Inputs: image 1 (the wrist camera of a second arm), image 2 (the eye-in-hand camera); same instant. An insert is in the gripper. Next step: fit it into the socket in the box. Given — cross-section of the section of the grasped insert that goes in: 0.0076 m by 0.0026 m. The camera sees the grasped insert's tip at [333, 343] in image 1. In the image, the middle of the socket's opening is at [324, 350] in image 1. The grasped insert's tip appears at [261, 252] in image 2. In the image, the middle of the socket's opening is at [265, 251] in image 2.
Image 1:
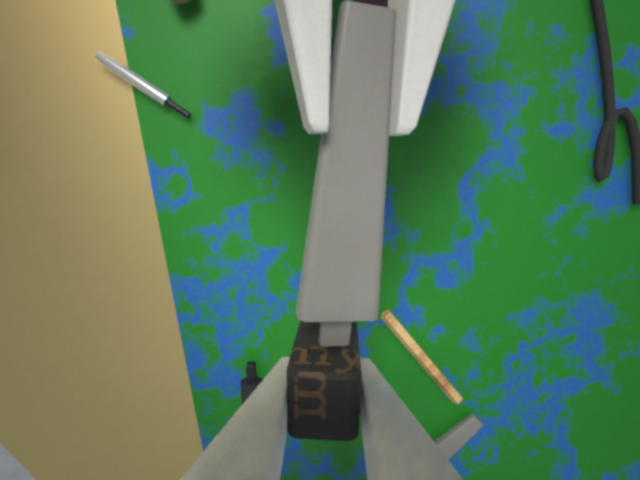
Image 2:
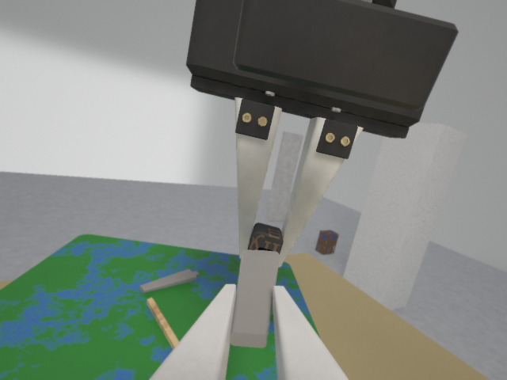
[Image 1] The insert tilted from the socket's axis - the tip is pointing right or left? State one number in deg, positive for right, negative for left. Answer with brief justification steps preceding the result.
Tip at [333, 343]
50 mm back along its center line: [354, 135]
If it were straight, that would be at [338, 135]
The difference has a component of 16.3 px right
At about 4.66 px/mm, that's 16.3 / 4.66 = 3.5 mm
Its back end leans asin(3.5 / 50) = 4° that way, so its tip points left
Answer: -4

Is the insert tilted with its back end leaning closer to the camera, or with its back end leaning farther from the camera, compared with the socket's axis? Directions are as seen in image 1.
Closer

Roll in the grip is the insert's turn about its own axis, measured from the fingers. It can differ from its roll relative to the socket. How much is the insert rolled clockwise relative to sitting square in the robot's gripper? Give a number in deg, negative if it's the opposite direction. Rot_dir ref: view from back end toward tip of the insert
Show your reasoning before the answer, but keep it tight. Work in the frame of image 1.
Across its tip, its midline runs from [319, 343] to [348, 342]
Square in the fingers, that would run from [319, 343] to [348, 342]
So it's rolled about 0°
Answer: 0

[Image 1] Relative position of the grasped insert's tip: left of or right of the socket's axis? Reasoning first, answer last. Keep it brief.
Tip at [333, 343], socket at [324, 350]
Gap along the axis ≈ 2.1 mm
Pushed straight in, it lands at [333, 350]
Its miss has a component of 9.2 px right
Scale that way ≈ 3.94 px/mm
Offset = 9.2 / 3.94 = 2.3 mm
Answer: Right

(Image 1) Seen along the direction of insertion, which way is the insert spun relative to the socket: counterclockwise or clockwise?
It's spun counterclockwise.

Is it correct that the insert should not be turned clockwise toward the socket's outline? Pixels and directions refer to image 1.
No
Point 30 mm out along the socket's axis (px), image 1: [326, 234]
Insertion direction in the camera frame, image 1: [-0.01, 0.97, 0.24]
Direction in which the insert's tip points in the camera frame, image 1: [-0.08, 0.96, 0.28]
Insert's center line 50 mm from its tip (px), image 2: [254, 298]
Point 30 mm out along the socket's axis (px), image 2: [266, 278]
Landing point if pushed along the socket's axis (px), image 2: [261, 250]

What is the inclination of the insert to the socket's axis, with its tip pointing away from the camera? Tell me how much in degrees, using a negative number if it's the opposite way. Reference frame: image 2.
3

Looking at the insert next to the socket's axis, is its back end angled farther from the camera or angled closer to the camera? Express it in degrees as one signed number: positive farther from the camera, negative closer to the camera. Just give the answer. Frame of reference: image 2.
-3
